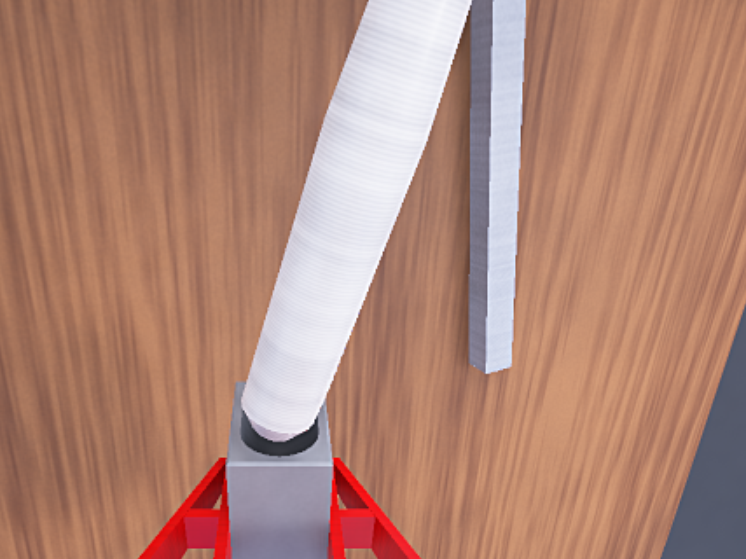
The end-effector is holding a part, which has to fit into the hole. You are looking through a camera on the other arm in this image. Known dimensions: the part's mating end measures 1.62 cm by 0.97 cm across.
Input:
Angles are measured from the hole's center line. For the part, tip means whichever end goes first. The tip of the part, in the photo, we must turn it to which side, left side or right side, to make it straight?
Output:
right
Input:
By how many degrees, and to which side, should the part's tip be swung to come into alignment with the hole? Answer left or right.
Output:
15 degrees, right
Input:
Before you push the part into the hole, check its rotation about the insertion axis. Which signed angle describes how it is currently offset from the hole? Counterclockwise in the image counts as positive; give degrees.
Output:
-18°
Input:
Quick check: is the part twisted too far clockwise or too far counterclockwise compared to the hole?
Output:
clockwise
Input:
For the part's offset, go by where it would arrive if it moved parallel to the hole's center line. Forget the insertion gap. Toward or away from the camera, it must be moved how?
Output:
Away from the camera
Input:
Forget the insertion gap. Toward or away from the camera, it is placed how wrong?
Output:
Too much toward the camera
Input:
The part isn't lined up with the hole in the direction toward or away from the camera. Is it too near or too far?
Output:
Too near
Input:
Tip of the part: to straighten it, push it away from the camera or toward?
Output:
Toward
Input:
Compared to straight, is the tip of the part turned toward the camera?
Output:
No
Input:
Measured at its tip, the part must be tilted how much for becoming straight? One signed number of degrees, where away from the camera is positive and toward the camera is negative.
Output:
-2°
